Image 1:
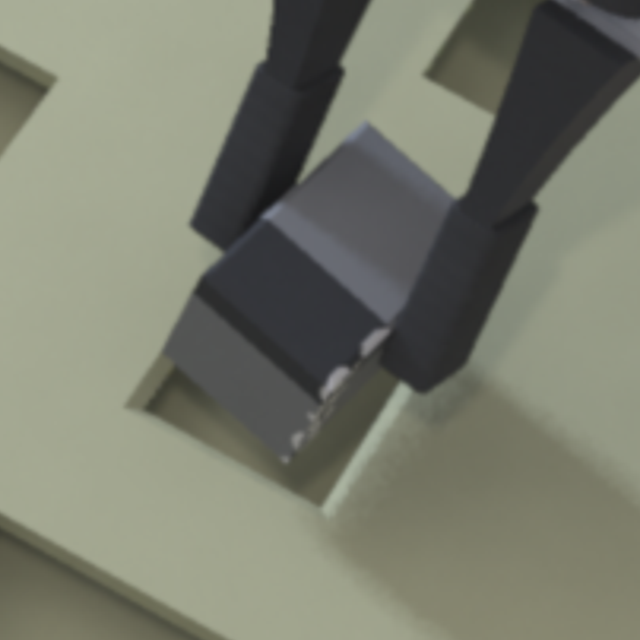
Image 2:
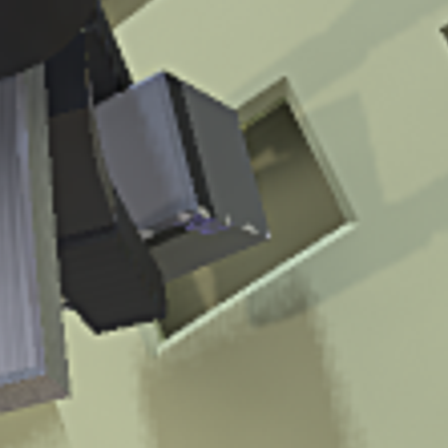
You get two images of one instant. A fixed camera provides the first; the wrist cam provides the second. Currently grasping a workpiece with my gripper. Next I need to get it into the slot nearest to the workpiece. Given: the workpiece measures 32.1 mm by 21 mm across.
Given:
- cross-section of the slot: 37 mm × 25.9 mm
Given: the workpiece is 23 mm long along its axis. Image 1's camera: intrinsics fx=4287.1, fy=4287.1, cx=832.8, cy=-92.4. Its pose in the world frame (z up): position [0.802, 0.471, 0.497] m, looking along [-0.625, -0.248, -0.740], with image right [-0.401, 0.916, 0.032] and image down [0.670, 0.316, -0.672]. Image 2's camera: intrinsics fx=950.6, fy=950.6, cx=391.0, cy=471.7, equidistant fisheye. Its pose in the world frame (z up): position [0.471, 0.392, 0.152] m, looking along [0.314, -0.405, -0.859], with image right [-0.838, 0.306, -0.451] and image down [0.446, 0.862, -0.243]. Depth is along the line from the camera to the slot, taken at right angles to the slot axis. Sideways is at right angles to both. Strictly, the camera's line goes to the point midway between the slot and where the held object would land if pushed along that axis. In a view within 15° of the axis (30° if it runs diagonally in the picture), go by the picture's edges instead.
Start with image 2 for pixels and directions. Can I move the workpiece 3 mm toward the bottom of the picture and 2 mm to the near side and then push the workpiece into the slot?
Not yet. That move goes the wrong way. Swing the workpiece's tail end 3 degrees toward the top of the picture and 5 degrees to the far side, pivoting on its leading end. Turn it 11 degrees counterclockwise, as seen from its tail end. Shift the workpiece 3 mm toward the top of the picture and 2 mm to the near side. Then push it straight in.
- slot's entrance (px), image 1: (304, 344)
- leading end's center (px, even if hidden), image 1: (303, 330)
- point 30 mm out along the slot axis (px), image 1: (344, 225)
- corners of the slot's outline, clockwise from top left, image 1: (285, 194), (457, 288), (323, 502), (144, 403)
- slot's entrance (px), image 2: (215, 216)
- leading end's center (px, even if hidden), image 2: (165, 214)
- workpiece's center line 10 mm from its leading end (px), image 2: (129, 203)
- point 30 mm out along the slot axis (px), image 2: (99, 161)
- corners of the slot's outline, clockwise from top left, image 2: (106, 214), (279, 91), (343, 220), (155, 342)
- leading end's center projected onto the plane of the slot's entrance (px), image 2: (198, 228)
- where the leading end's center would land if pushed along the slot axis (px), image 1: (291, 366)
